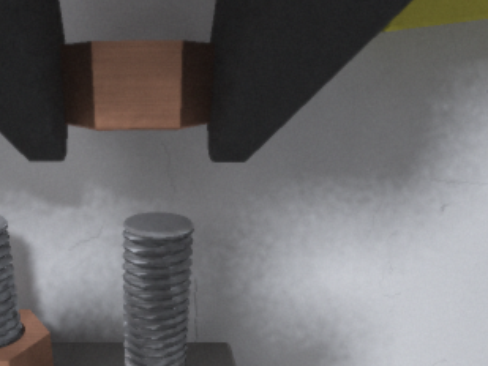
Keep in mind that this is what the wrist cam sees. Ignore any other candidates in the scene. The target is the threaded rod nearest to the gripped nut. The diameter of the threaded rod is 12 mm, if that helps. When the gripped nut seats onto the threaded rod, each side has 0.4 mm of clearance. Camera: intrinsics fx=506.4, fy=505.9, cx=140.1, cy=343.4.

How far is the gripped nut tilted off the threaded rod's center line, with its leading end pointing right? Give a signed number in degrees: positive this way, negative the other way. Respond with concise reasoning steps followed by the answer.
Leading end at (137, 123)
10 mm back along its center line: (136, 45)
If it were straight, that would be at (137, 45)
The difference has a component of 0.8 px left
At about 7.21 px/mm, that's 0.8 / 7.21 = 0.1 mm
Its rear end leans asin(0.1 / 10) = 1° that way, so its leading end points right
Final answer: 1

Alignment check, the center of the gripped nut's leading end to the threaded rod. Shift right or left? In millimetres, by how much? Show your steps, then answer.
Leading end at (137, 123), threaded rod at (158, 221)
Gap along the axis ≈ 14.7 mm
Pushed straight on, it lands at (137, 221)
Its miss has a component of 20.4 px left
Scale that way ≈ 6.13 px/mm
Offset = 20.4 / 6.13 = 3.3 mm
Final answer: 3.3 mm right

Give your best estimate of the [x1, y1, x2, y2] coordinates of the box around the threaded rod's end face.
[123, 211, 193, 233]

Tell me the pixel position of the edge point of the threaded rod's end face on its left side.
(122, 221)

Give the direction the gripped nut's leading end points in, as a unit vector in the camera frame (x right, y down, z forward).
[0.01, 0.88, 0.47]

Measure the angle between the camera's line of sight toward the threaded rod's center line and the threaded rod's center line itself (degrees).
73

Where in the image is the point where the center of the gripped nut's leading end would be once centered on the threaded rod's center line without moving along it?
(160, 124)
